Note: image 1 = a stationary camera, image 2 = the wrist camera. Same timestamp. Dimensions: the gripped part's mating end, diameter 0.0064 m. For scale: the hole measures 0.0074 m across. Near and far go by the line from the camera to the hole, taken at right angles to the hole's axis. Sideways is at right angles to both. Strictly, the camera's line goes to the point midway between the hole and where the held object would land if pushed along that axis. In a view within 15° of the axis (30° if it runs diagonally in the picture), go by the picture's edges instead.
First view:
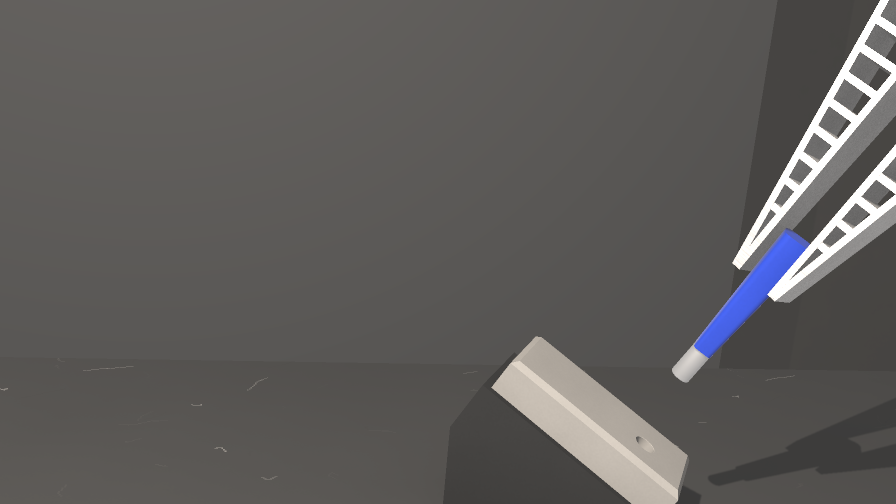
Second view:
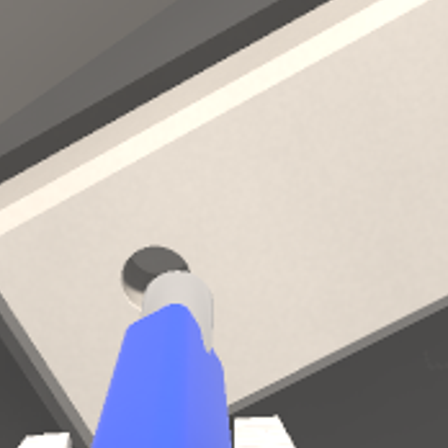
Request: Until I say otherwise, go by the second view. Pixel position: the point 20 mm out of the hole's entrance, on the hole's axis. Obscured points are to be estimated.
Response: (147, 353)

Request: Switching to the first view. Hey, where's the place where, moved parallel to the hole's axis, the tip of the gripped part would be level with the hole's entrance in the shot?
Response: (625, 437)

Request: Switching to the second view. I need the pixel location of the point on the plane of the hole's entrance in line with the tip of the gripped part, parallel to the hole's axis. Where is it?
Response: (186, 203)

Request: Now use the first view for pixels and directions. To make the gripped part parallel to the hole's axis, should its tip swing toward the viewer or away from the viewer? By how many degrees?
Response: 0.0°

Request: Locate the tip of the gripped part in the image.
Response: (679, 375)

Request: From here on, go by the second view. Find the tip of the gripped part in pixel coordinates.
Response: (178, 303)

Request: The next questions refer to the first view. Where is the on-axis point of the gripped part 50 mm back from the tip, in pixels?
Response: (784, 256)

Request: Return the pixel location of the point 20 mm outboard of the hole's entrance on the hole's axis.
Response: (682, 402)

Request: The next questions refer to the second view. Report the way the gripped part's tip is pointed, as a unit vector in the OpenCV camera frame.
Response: [0.01, -0.49, 0.87]

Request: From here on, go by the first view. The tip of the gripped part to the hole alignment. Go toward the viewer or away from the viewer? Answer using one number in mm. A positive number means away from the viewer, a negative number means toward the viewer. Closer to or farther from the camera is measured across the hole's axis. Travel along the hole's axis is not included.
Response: 7

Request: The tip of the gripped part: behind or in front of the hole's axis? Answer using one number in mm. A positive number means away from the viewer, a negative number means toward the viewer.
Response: -7

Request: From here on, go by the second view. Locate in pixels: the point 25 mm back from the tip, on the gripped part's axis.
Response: (168, 421)

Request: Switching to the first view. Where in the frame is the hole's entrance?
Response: (645, 444)

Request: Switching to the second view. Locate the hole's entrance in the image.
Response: (156, 280)

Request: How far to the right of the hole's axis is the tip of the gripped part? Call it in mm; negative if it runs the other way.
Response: 2

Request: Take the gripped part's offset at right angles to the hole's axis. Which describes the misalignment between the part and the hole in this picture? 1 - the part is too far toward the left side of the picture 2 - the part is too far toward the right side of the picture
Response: 2
